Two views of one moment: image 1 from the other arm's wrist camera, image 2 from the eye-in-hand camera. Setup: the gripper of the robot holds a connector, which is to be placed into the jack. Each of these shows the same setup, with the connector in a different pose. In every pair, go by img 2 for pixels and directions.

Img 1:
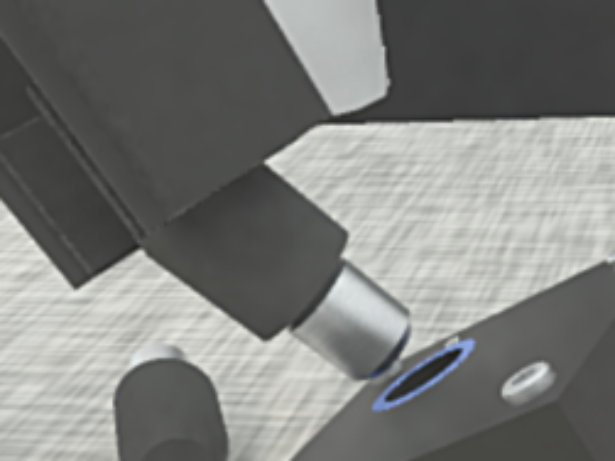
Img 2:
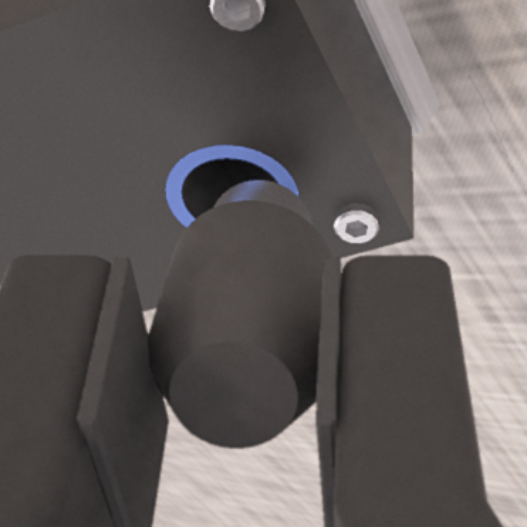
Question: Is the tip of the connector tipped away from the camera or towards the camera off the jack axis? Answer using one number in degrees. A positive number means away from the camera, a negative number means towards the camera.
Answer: 18.8
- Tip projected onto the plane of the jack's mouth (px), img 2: (264, 197)

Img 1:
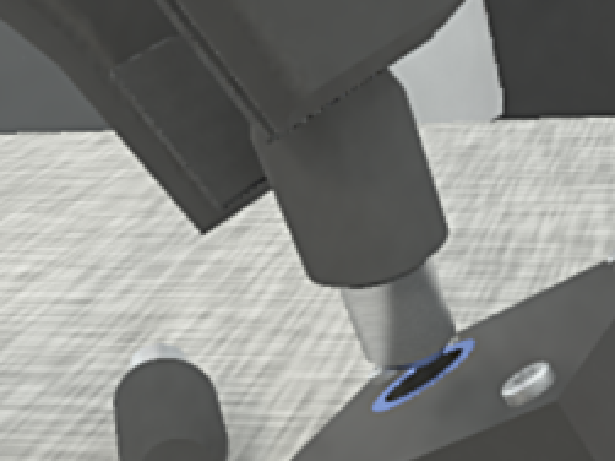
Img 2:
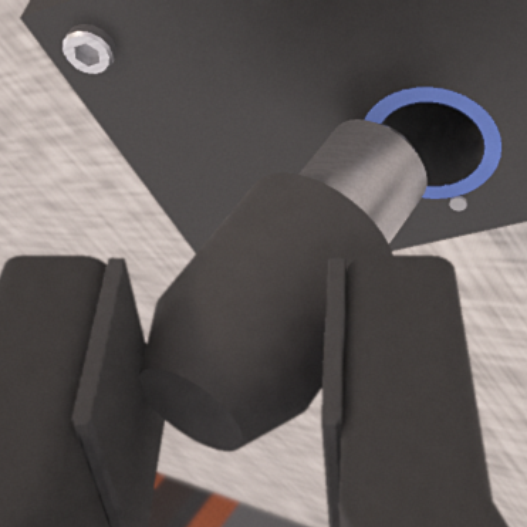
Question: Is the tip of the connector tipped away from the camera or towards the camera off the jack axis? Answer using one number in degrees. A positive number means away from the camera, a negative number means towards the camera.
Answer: -6.6
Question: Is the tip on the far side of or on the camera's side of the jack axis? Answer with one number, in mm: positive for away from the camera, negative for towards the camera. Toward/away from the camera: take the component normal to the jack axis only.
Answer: -1.1
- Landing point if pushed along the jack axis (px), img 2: (390, 130)

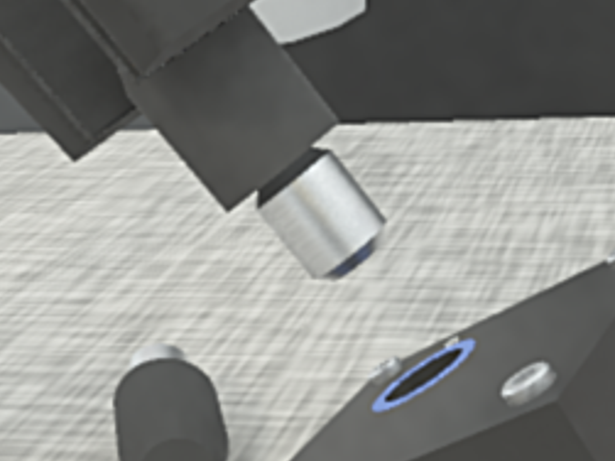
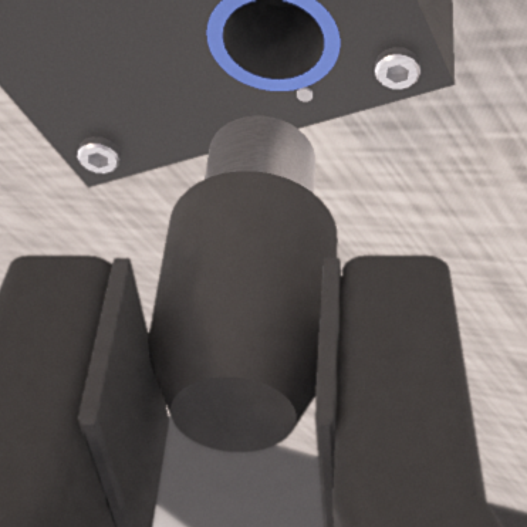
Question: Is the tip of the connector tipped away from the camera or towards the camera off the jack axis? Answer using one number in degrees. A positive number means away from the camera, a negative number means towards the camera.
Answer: 5.4
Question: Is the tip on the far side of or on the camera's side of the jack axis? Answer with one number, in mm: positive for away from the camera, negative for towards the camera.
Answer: 1.5
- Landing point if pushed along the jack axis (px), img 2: (274, 50)

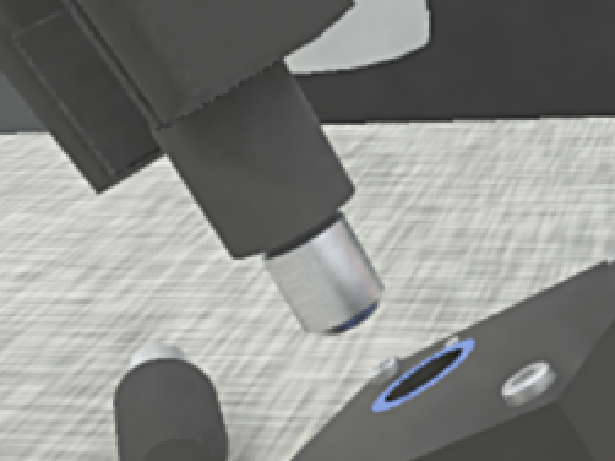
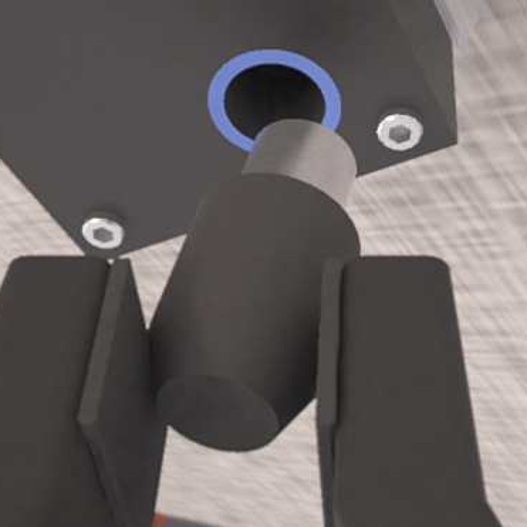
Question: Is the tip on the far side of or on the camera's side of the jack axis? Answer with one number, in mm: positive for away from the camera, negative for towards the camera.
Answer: -2.4
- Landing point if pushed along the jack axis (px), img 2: (311, 93)
